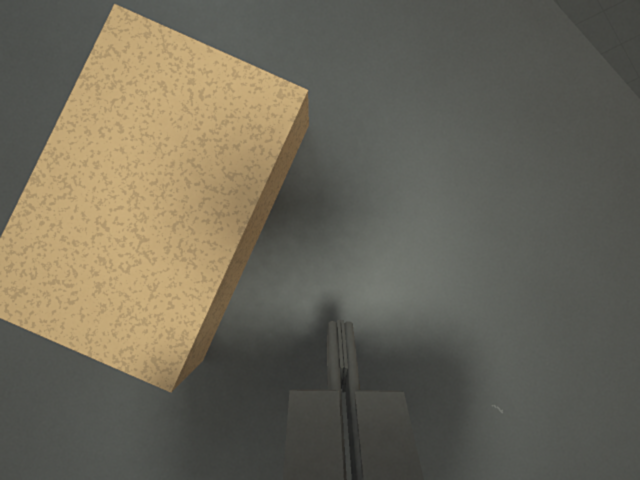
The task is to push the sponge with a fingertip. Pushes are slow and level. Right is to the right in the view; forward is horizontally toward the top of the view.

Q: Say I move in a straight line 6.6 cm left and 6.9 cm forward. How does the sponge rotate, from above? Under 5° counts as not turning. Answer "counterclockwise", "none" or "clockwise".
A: counterclockwise

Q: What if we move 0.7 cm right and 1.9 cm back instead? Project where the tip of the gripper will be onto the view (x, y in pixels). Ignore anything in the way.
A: [359, 388]

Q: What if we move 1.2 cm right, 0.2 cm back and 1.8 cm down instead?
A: [364, 325]

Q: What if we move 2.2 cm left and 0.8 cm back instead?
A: [274, 356]

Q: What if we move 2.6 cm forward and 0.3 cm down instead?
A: [337, 256]
